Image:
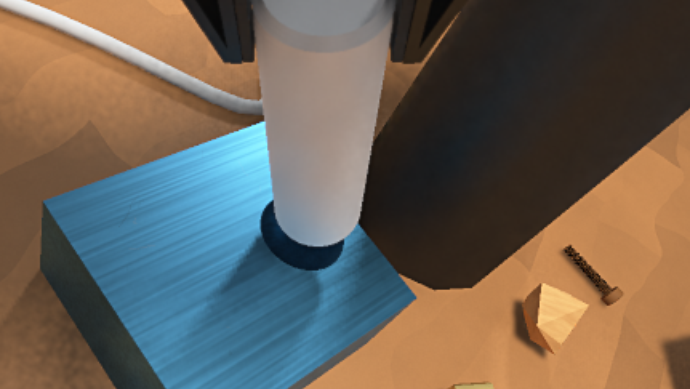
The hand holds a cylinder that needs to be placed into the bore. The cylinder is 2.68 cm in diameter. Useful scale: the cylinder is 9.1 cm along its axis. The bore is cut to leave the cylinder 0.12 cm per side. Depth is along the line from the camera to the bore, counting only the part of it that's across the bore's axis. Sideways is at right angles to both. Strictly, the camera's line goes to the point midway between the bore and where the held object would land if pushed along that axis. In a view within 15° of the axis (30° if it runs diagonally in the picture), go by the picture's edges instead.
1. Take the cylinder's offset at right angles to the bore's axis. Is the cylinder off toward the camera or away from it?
away
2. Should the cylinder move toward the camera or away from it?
toward
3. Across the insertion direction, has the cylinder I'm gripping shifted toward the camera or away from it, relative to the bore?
It has shifted away from the camera.
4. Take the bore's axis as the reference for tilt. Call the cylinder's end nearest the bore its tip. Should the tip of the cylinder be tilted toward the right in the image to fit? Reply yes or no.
no
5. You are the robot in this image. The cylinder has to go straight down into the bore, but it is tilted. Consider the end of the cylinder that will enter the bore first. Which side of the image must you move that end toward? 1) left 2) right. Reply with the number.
1
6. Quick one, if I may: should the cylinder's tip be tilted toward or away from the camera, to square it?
Toward
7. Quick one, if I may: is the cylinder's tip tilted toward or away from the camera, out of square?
Away
